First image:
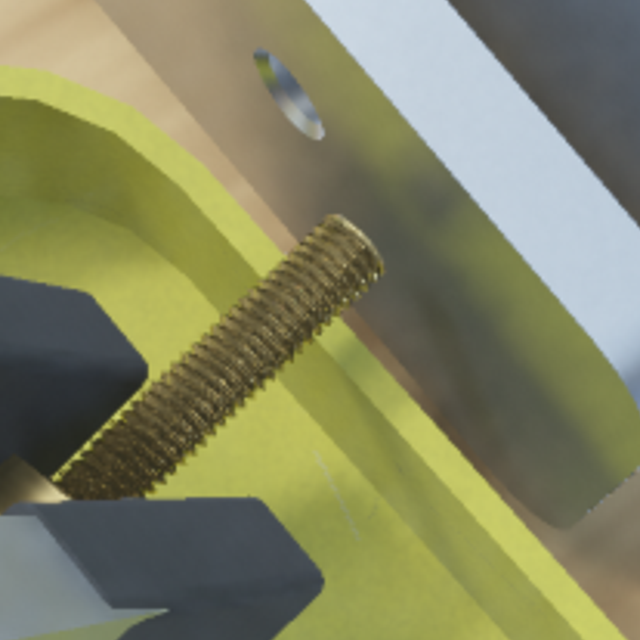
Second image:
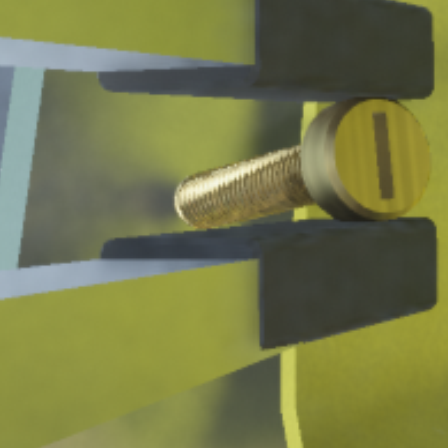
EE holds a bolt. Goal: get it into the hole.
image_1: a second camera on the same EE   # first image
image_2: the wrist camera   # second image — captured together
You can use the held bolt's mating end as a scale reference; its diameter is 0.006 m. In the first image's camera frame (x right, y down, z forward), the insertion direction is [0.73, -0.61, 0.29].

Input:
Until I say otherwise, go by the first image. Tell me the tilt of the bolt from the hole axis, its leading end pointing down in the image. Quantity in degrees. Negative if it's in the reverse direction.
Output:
-6

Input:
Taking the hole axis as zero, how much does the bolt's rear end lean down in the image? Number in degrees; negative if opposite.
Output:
6

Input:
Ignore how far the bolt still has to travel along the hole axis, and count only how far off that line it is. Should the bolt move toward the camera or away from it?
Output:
away

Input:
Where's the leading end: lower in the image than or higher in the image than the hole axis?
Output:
Lower

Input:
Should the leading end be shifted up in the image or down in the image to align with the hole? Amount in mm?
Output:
Up, 11.5 mm

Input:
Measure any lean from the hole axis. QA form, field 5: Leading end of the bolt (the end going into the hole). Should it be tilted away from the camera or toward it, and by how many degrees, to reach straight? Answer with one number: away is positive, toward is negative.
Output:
-2°
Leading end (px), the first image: [357, 243]
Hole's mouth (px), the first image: [288, 94]
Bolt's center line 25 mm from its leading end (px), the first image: [104, 484]
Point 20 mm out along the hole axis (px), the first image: [66, 251]
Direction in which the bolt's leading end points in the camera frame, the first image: [0.66, -0.70, 0.29]
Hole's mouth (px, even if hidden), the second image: [180, 319]
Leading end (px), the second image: [200, 201]
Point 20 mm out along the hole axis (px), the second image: [282, 328]
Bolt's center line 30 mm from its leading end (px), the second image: [369, 159]
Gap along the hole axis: 3.6 mm
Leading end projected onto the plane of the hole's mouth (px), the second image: [183, 201]
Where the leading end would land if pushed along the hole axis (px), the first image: [395, 214]

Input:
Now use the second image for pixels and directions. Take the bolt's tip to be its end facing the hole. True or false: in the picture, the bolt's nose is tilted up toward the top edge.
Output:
False

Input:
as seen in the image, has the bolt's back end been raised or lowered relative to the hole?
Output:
it's been raised.
